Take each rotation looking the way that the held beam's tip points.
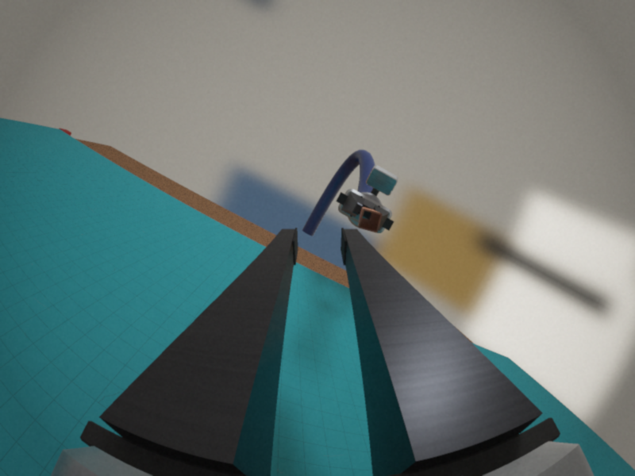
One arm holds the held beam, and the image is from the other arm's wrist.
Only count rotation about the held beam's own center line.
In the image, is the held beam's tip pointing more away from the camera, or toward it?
Toward

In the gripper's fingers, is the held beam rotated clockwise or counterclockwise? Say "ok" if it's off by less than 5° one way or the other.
Clockwise
